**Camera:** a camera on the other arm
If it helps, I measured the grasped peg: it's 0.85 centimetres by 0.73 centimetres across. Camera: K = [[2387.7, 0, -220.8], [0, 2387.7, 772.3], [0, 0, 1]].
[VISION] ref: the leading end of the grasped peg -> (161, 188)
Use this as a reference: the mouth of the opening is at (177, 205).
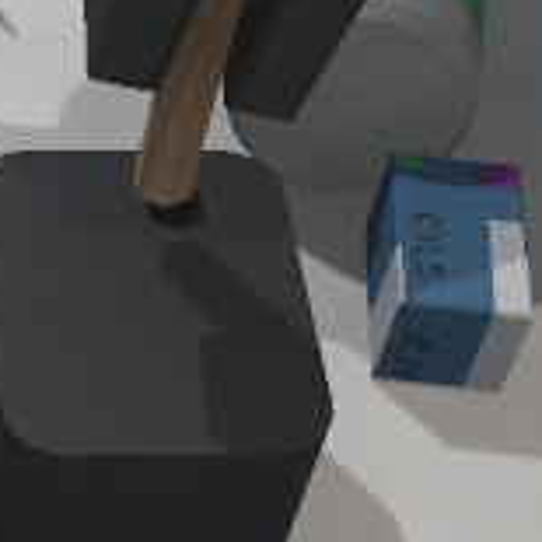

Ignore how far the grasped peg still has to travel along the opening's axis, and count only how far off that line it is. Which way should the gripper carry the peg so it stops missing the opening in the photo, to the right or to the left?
It should carry it to the right.
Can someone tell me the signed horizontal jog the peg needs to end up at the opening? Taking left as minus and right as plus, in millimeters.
+3 mm
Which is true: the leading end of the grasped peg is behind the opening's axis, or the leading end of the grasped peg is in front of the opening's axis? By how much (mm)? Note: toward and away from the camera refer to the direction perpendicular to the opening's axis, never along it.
5 mm in front
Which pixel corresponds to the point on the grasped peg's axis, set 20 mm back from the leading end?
(189, 73)
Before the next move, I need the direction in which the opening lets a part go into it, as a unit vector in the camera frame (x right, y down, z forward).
[-0.05, 0.53, 0.85]
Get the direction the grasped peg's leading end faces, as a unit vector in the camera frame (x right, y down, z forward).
[-0.05, 0.53, 0.85]
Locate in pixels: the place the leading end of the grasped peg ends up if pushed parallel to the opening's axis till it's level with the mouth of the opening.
(151, 226)
